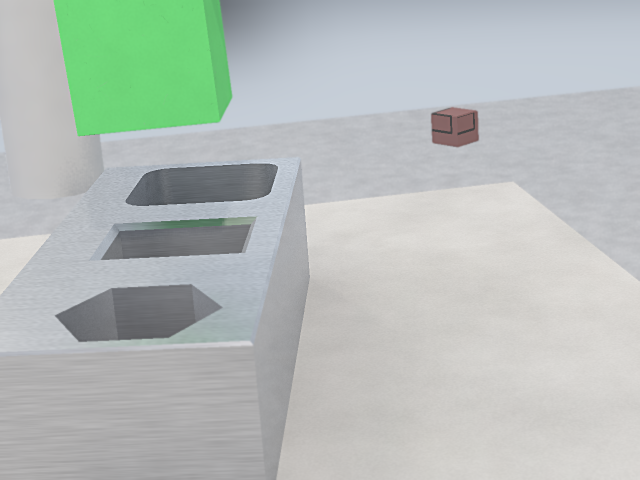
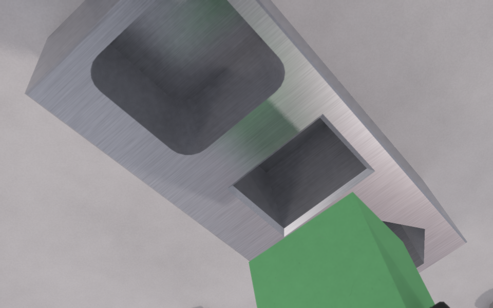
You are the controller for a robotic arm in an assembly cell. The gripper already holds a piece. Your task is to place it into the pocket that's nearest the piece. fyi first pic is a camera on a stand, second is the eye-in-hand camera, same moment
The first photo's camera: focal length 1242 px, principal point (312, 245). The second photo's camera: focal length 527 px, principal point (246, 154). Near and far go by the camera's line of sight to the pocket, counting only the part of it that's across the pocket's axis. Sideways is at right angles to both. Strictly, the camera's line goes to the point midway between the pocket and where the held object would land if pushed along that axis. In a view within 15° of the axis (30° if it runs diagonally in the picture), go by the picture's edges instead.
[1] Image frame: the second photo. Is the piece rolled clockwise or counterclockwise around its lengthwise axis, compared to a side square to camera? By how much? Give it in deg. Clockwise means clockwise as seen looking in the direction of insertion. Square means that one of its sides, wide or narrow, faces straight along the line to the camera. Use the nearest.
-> 22° counterclockwise

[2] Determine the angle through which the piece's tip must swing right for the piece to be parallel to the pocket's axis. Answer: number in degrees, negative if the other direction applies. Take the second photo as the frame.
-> -2

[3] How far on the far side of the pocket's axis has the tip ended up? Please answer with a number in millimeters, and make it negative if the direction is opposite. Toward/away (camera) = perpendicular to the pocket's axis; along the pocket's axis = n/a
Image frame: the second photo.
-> 0.8

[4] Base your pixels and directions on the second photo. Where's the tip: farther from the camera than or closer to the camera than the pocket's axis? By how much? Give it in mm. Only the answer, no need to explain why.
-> 0.8 mm farther

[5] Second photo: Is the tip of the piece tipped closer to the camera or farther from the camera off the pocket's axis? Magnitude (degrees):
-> 2° closer

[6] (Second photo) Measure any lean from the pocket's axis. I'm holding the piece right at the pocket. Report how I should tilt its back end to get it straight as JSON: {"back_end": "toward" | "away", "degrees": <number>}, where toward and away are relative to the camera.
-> {"back_end": "toward", "degrees": 2}

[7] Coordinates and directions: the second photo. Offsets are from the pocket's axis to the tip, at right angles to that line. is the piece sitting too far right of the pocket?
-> no

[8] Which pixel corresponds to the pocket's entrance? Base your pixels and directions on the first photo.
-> (176, 237)

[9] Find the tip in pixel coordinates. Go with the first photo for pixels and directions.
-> (158, 116)

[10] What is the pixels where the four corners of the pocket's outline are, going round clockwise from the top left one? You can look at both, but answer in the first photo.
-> (119, 225), (250, 218), (239, 251), (96, 258)

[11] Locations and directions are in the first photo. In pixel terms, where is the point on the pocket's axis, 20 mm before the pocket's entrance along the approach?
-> (169, 175)

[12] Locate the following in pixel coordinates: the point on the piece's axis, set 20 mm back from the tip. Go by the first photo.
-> (147, 51)

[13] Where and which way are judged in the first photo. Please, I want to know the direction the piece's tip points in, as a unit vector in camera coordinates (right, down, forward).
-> [0.11, 0.94, 0.33]

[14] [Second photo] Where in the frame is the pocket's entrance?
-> (302, 179)

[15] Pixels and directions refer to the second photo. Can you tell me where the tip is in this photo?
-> (326, 251)

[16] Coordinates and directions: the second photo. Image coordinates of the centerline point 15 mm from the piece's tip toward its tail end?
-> (338, 286)

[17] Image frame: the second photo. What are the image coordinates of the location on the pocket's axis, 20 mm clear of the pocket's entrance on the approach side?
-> (315, 212)

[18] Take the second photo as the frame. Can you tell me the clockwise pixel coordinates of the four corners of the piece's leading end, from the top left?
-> (248, 261), (352, 191), (402, 241), (304, 302)

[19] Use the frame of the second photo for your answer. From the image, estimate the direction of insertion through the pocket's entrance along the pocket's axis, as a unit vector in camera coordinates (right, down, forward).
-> [-0.15, -0.55, 0.82]

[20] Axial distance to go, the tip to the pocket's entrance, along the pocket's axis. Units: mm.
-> 38.6 mm

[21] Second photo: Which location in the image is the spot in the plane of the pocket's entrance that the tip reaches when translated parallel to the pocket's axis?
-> (299, 182)

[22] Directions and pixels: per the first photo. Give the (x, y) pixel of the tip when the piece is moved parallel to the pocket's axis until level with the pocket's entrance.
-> (171, 238)
